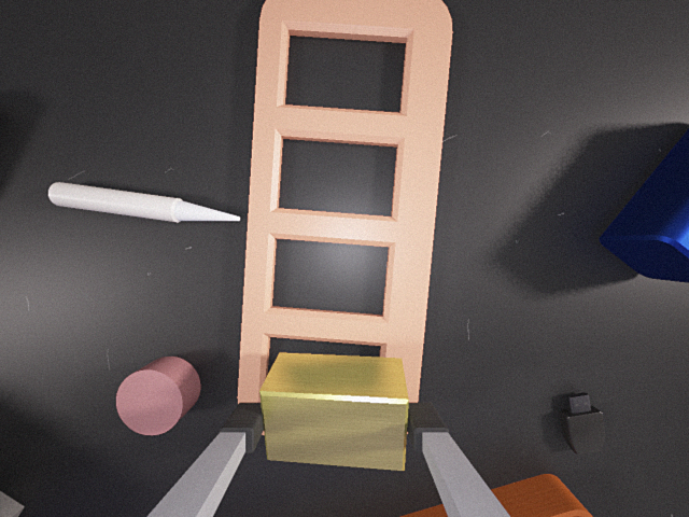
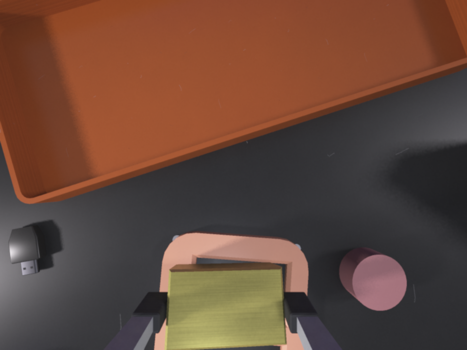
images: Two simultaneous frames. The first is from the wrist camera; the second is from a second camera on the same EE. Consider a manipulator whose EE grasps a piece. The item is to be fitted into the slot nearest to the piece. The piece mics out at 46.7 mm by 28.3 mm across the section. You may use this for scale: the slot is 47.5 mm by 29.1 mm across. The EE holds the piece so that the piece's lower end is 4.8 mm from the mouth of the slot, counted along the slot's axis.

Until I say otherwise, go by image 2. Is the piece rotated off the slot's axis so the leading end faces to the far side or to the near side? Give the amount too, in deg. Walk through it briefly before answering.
Leading end at (224,294)
20 mm back along its center line: (226,305)
If it were straight, that would be at (222,317)
The difference has a component of 11.3 px to the near side
At about 2.56 px/mm, that's 11.3 / 2.56 = 4.4 mm
Its back end leans asin(4.4 / 20) = 13° that way, so its leading end points to the far side
=> far side, 13 degrees
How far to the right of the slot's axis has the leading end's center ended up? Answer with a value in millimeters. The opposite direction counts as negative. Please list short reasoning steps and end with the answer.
Leading end at (224,294), slot at (239,291)
Gap along the axis ≈ 4.8 mm
Pushed straight in, it lands at (224,289)
Its miss has a component of 15.6 px left
Scale that way ≈ 1.97 px/mm
Offset = 15.6 / 1.97 = 7.9 mm
=> -7.9
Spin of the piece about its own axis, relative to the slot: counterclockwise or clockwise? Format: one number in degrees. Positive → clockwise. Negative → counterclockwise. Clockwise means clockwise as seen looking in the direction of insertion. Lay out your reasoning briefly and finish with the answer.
Across its leading end, its midline runs from (177,295) to (269,292)
Matched to the slot, that would run from (177,291) to (269,296)
So it's rolled about 4° counterclockwise
=> -4
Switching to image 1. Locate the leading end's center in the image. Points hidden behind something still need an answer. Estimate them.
(340,384)
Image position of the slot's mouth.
(321,377)
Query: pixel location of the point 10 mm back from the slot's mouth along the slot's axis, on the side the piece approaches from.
(318,389)
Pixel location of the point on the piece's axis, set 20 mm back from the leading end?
(333,427)
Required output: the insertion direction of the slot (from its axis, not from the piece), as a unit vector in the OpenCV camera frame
[0.02, -0.05, 1.00]
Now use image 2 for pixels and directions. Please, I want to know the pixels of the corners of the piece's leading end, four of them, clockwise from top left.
(178,266), (267,264), (270,322), (175,327)
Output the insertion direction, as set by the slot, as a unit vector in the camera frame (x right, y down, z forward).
[-0.02, 0.05, 1.00]
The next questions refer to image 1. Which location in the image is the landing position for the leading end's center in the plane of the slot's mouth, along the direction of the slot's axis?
(340,379)
